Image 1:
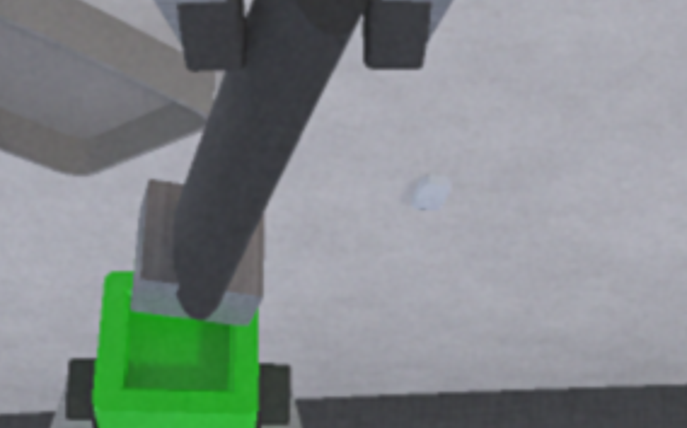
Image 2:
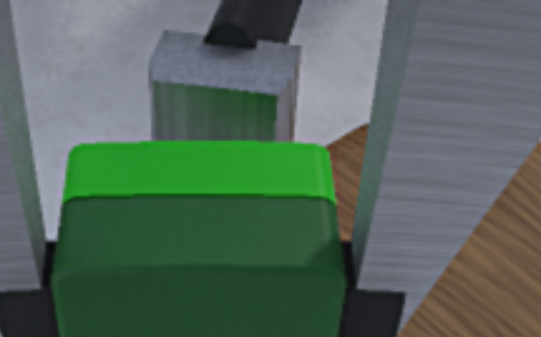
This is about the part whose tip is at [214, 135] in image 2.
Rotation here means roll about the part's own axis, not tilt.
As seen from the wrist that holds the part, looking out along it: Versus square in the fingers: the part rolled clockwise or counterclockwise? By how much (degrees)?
0°
